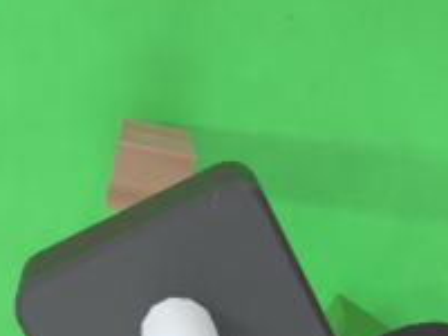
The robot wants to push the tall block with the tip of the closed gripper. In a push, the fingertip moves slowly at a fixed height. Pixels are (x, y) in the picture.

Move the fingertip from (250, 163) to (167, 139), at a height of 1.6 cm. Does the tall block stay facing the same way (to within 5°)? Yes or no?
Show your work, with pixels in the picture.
In the picture, it goes mostly left.
The center of mass is at (150, 165). Projected to the push's height, it's at (149, 156).
The push's line passes above the center of mass.
Pushing left, above the center of mass, turns it counterclockwise.
Answer: No
